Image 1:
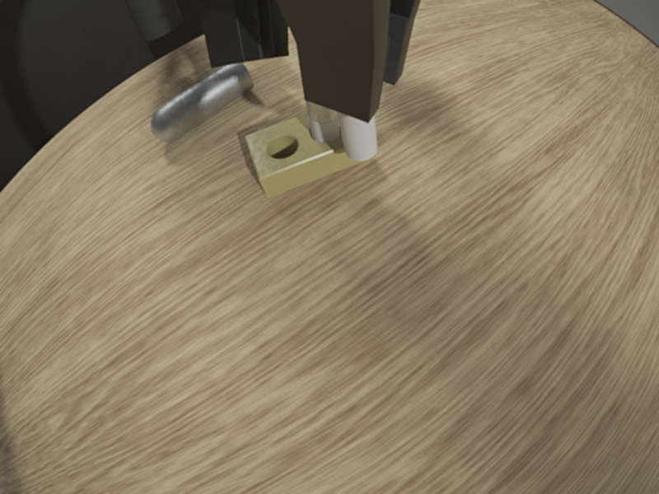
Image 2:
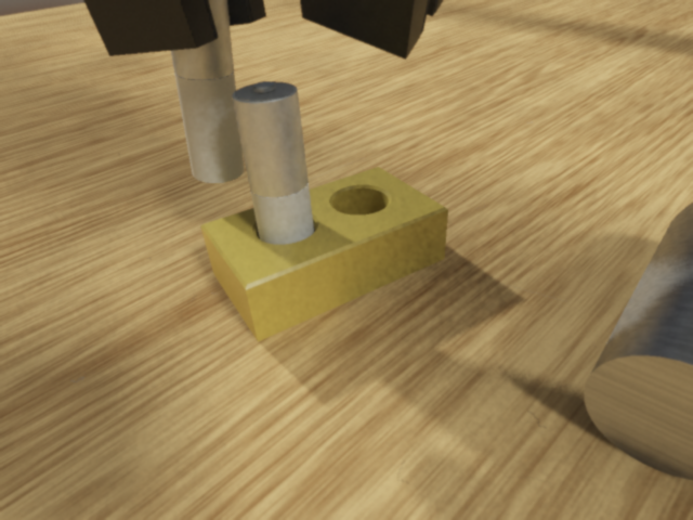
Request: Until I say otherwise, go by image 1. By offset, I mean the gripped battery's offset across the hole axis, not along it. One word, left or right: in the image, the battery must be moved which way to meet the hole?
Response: left

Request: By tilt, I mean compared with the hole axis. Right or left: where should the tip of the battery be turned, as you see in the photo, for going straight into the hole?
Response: left

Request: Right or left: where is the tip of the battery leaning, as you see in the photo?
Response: right

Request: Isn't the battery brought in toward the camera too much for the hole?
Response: Yes

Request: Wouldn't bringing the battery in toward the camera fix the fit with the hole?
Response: No

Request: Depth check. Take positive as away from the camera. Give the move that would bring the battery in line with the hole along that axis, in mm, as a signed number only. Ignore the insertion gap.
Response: +17.5

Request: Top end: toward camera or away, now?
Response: away

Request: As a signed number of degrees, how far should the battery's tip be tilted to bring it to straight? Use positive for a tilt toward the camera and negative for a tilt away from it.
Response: -3°

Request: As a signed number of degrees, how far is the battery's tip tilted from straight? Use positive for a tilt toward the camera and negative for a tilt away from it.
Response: +3°
